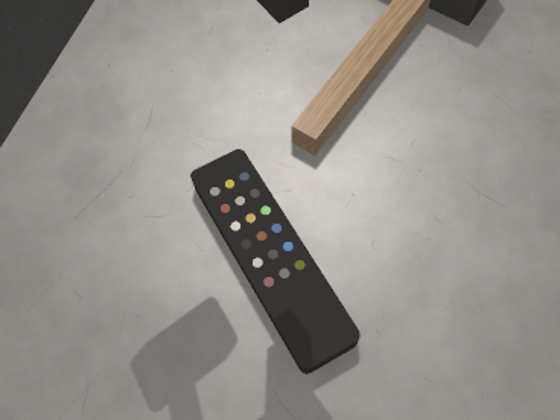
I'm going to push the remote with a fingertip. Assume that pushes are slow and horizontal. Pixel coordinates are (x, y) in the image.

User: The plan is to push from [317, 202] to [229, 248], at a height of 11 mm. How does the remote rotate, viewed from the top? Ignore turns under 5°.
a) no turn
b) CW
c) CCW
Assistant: c
